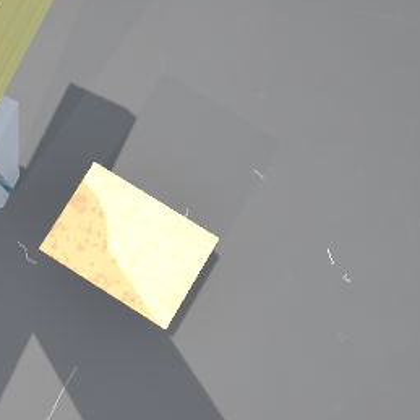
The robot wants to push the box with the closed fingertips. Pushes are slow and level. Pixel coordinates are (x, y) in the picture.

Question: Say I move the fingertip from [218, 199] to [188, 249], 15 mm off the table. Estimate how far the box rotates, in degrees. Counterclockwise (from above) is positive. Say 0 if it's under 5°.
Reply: -23
